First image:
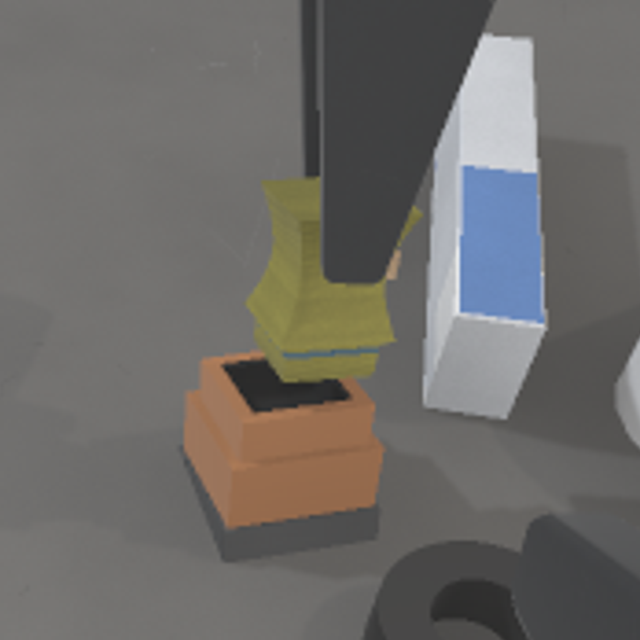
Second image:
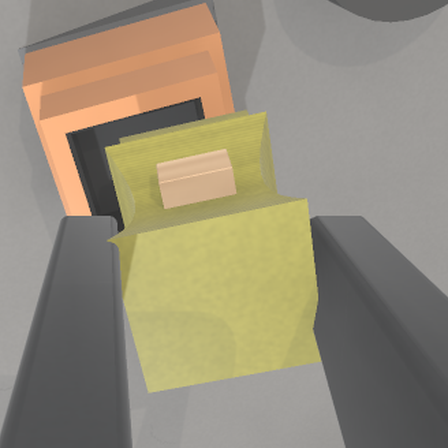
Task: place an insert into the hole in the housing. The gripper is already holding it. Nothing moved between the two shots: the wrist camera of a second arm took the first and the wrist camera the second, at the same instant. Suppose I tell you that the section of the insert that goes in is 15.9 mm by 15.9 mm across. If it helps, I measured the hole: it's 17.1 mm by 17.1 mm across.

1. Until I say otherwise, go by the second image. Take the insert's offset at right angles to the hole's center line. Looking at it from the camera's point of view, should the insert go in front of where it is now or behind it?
behind
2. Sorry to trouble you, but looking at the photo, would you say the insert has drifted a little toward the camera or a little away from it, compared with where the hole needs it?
toward
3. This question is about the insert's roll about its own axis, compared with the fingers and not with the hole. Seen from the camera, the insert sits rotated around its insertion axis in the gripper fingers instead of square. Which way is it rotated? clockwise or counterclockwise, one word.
counterclockwise
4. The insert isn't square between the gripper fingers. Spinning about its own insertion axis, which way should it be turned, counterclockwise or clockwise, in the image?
clockwise
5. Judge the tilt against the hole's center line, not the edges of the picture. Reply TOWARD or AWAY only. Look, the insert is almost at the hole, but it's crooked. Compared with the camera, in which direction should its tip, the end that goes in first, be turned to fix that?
TOWARD
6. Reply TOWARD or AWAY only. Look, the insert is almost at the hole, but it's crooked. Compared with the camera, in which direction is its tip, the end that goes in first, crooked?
AWAY
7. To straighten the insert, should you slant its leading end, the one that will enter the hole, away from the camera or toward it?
toward
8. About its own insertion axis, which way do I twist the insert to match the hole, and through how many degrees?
Counterclockwise, through 2 degrees.
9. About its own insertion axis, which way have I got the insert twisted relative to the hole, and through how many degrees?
Clockwise, through 2 degrees.
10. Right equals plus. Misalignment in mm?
5.7 mm
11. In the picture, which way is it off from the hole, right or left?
right
